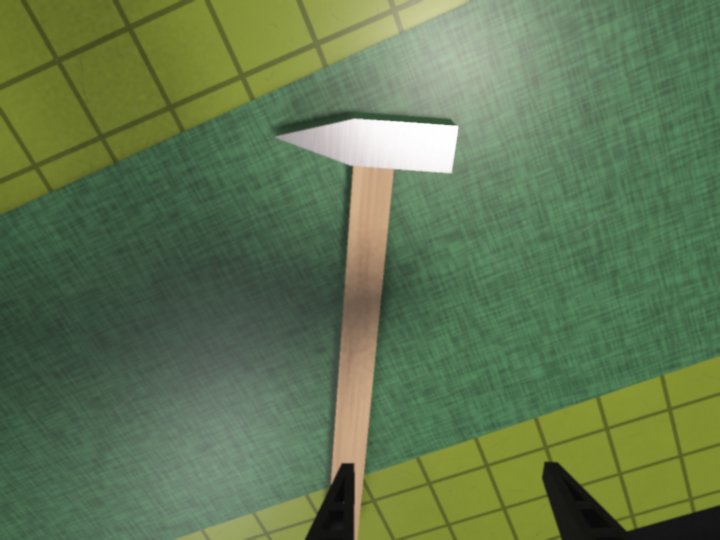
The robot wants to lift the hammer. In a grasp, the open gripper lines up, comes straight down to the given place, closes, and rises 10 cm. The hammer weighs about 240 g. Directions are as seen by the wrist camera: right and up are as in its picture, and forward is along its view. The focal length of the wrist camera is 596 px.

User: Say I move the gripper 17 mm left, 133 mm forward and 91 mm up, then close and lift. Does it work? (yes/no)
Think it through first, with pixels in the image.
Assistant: Open fingertips: [321, 183] and [420, 182]
Their height above the table: 6 mm
Way in: clear.
The fingers overlap it by 9 mm from their tips.
Width at the pads: 18 mm
Once gripped, the pads press on it head-on.
Weight: about 240 g
Center of mass: [376, 186], 1 mm horizontally from the middle of where it's gripped
The pads can hold that.
Answer: yes

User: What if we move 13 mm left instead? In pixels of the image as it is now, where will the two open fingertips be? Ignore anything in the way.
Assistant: [301, 471] and [489, 470]

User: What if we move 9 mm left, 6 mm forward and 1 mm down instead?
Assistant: [321, 467] and [501, 466]

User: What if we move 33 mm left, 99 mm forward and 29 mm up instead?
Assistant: [276, 319] and [389, 319]
